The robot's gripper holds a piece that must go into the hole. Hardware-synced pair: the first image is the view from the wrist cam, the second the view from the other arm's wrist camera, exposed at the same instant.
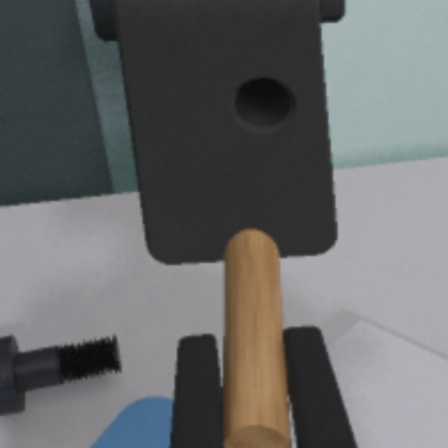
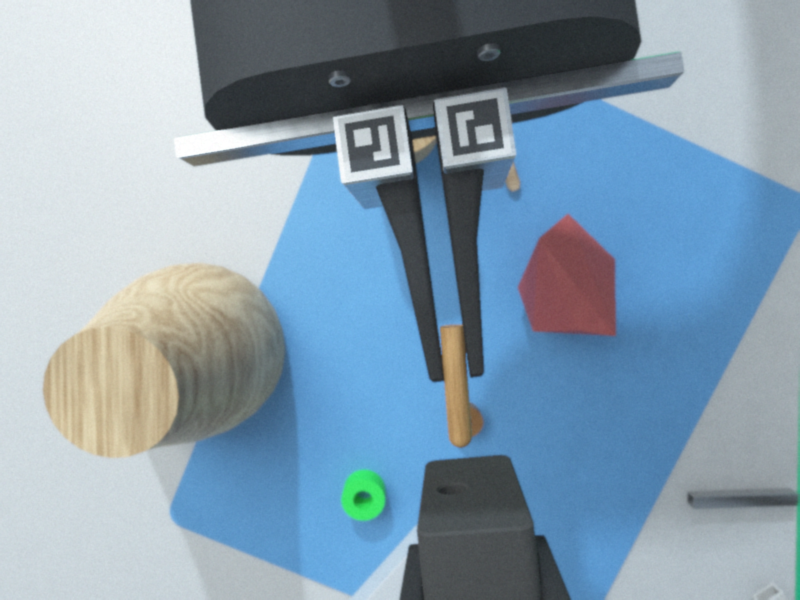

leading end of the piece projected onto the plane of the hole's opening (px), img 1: [249, 216]
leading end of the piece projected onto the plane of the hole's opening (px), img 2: [463, 465]
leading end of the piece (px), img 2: [461, 446]
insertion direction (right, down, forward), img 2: [0.11, 0.99, 0.02]
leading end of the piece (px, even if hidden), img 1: [251, 242]
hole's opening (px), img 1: [263, 105]
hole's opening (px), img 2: [452, 488]
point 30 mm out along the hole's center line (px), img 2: [438, 361]

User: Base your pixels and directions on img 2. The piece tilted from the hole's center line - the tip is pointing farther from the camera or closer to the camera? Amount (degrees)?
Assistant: 3° farther

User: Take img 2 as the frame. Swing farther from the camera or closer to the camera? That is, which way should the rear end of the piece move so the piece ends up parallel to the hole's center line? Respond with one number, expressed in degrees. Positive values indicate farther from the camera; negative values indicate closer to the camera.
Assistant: 3
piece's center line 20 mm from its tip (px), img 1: [254, 361]
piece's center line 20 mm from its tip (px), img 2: [455, 372]
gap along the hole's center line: 5 mm

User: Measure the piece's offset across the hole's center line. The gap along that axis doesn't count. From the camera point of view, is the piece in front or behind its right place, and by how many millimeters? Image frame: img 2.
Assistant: Behind, 15 mm

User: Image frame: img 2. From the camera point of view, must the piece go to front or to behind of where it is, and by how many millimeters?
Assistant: To front, 15 mm

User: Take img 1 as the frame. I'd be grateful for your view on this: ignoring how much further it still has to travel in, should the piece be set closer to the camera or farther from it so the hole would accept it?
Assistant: closer
